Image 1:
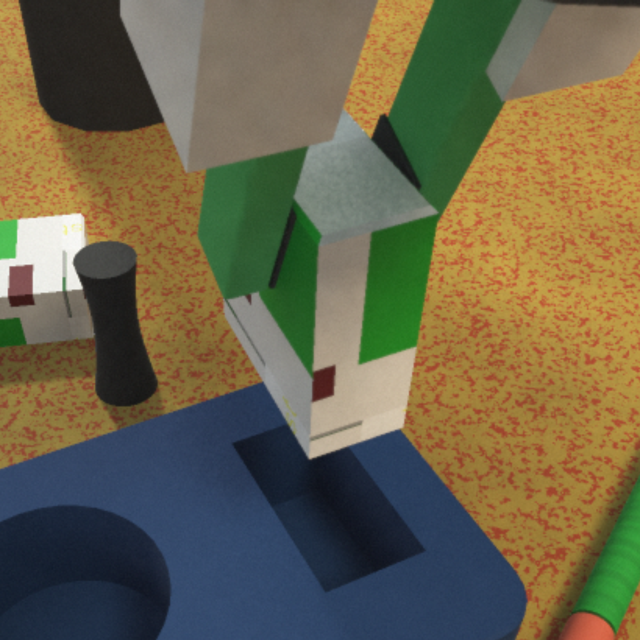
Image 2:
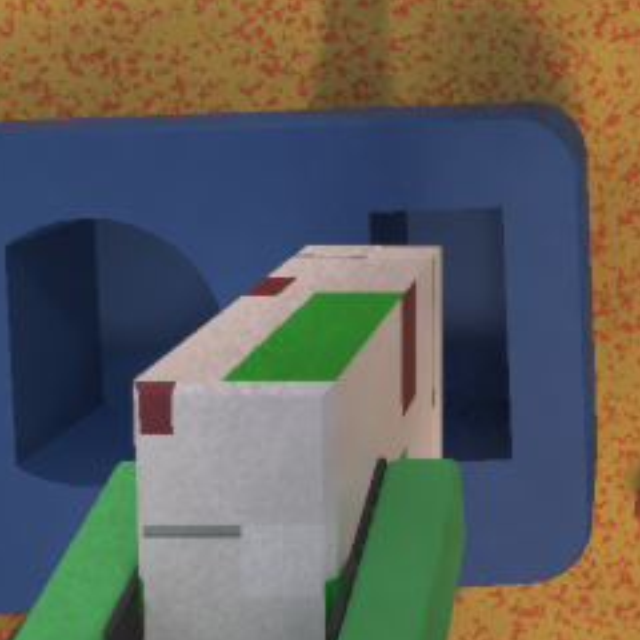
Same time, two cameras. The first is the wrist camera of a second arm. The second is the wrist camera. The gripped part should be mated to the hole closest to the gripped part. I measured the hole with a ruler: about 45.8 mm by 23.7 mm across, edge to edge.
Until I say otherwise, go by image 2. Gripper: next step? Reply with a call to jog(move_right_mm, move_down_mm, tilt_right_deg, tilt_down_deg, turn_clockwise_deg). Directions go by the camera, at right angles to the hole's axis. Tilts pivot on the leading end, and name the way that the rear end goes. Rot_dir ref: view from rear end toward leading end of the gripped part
jog(2.7, 4.0, 1, -3, -3)
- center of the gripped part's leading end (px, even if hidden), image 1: [308, 372]
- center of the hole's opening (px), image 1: [323, 494]
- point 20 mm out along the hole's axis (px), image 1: [327, 430]
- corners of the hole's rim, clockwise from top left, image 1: [231, 443], [322, 411], [426, 550], [325, 592]
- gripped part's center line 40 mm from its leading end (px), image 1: [315, 193]
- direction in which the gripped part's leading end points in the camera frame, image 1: [0.01, 0.62, 0.78]
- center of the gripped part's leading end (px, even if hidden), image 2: [377, 383]
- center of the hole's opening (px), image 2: [441, 336]
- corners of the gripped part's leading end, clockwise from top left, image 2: [316, 250], [435, 251], [437, 513], [320, 512]
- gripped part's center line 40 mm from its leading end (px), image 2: [268, 546]
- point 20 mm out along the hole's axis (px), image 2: [416, 376]
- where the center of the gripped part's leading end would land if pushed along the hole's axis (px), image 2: [425, 314]
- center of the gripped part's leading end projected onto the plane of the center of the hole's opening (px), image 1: [304, 485]
